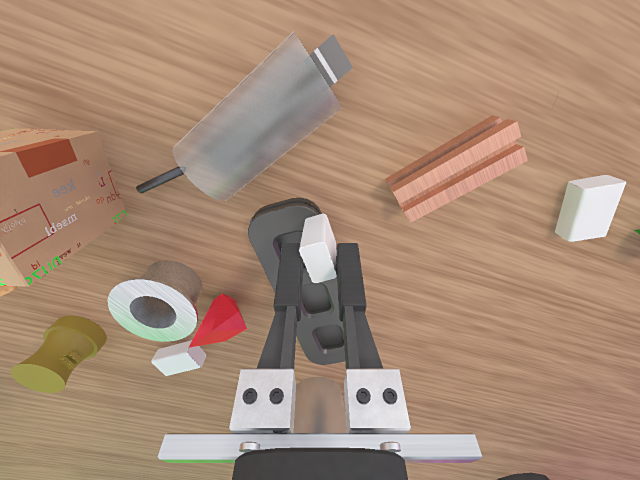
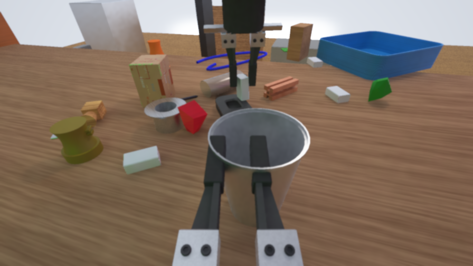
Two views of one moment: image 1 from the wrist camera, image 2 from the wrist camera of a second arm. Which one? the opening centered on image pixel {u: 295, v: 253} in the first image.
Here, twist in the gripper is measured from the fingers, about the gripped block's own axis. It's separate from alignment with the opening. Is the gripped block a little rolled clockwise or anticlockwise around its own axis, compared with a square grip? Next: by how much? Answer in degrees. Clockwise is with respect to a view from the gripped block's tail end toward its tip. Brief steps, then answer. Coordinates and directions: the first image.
Across its tip, its midline runs from (310,235) to (331,228)
Square in the fingers, that would run from (309,231) to (332,232)
So it's rolled about 18° anticlockwise
Answer: 18 deg anticlockwise
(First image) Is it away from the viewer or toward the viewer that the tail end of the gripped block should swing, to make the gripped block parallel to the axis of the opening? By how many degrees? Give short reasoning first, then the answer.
Tip at (320,232)
30 mm back along its center line: (318,260)
If it were straight, that would be at (320,263)
The difference has a component of 2.3 px toward the viewer
At about 1.77 px/mm, that's 2.3 / 1.77 = 1.3 mm
Its tail end leans asin(1.3 / 30) = 2° that way, so its tip points away from the viewer
Answer: 2 deg away
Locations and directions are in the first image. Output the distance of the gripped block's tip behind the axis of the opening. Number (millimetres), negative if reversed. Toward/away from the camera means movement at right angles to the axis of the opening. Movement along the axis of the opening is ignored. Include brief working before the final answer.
The first image: tip at (320,232), opening at (295,253)
The second image: tip at (243,97), opening at (233,103)
Let g be the gap along the axis, d the offset away from the first image's camera, and s the offset to the right in the first image
s ≈ 13.2 mm
In the first image it looks -13.8 mm out along the axis: 0.56 g + 0.83 d - 0.06 s = -13.8
In the second image it looks 7.9 mm out along the axis: 0.88 g - 0.47 d - 0.03 s = 7.9
Solving: g = 0.8 mm, d = -16.2 mm
Answer: -16.2
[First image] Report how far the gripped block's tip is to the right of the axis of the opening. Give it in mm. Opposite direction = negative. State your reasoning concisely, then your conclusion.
Tip at (320,232), opening at (295,253)
Gap along the axis ≈ 0.8 mm
Pushed straight in, it lands at (320,231)
Its miss has a component of 23.1 px to the right
Scale that way ≈ 1.75 px/mm
Offset = 23.1 / 1.75 = 13.2 mm
Answer: 13.2
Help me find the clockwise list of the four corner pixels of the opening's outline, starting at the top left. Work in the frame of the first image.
(273,239), (303,231), (316,267), (288,274)
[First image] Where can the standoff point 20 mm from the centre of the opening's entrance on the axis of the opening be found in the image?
(293,275)
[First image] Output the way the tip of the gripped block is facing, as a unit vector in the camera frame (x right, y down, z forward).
[0.03, -0.47, 0.88]
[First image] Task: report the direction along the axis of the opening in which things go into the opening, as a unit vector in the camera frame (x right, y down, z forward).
[0.00, -0.51, 0.86]
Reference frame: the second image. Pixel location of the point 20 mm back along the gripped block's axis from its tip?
(242,84)
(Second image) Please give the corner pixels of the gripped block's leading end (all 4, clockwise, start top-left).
(236,96), (244,94), (249,99), (241,101)
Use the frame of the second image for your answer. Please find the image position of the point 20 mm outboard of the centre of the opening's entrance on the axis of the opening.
(233,90)
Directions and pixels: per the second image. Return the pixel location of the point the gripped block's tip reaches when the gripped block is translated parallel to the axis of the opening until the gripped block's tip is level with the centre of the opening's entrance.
(243,98)
